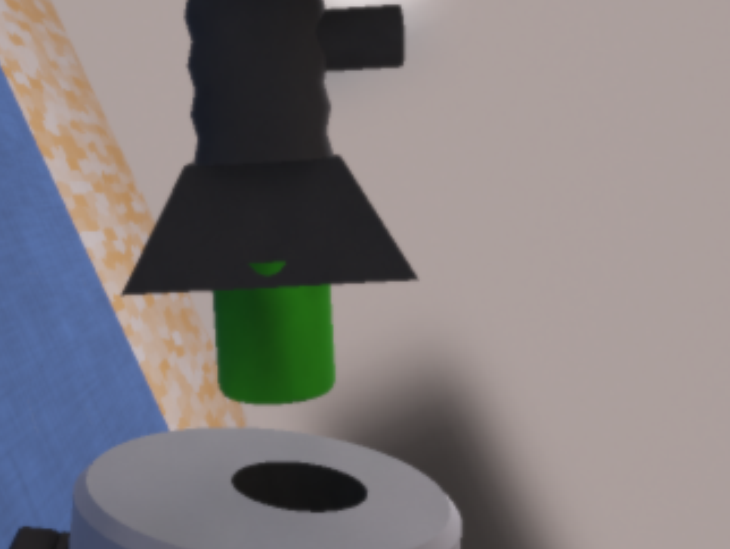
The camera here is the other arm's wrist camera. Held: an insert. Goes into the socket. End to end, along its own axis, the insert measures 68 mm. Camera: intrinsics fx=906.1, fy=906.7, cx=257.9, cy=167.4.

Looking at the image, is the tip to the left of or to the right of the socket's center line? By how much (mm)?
Left, 3.9 mm
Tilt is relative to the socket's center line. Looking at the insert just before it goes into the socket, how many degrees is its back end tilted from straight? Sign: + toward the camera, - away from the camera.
+3°
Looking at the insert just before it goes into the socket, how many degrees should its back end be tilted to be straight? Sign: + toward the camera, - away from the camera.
-3°
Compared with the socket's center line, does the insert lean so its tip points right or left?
Right
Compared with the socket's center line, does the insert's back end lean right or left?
Left
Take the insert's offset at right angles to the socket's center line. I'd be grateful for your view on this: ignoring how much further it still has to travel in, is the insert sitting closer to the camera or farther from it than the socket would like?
farther
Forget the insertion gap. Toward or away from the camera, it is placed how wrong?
Too far away from the camera
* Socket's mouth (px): (299, 484)
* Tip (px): (277, 387)
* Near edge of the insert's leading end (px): (275, 404)
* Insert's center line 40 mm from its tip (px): (259, 80)
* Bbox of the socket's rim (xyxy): [231, 461, 367, 512]
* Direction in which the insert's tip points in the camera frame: [0.06, 1.00, 0.05]
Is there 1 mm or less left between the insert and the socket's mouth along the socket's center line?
No
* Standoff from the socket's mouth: 11.7 mm
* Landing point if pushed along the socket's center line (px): (270, 475)
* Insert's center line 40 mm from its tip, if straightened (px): (302, 82)
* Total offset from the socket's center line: 4.5 mm
